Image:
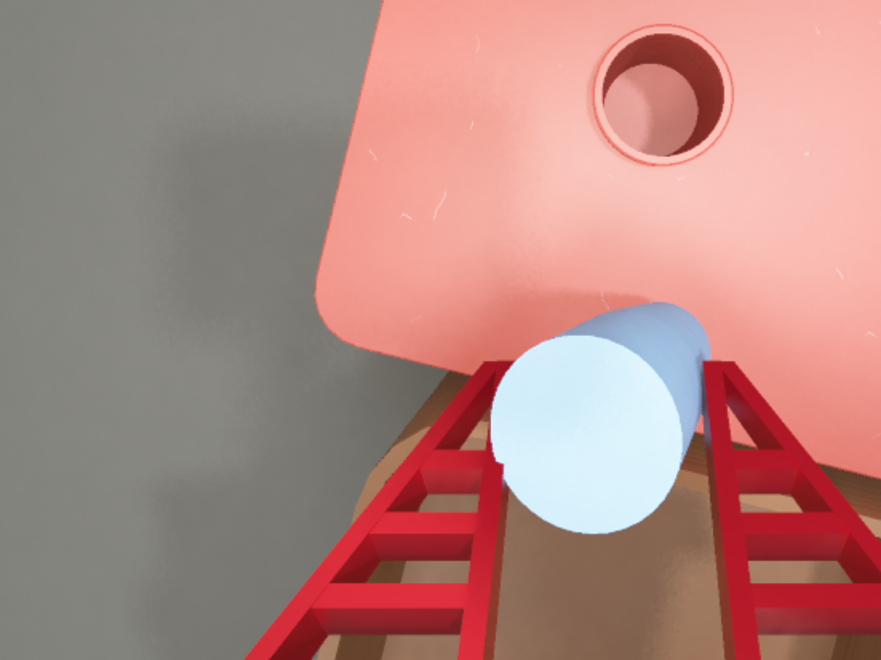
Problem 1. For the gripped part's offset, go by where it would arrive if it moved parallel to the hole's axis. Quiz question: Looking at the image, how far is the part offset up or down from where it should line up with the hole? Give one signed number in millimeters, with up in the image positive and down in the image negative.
-36.6 mm

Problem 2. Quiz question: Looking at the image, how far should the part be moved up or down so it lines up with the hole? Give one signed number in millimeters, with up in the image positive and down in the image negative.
+36.6 mm

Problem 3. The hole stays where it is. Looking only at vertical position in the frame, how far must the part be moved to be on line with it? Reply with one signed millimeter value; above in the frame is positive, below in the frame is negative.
+36.6 mm

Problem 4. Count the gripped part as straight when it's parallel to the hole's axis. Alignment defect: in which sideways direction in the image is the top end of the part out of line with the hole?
Left

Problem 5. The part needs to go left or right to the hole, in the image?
Right

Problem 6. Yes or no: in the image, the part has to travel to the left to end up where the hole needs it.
No
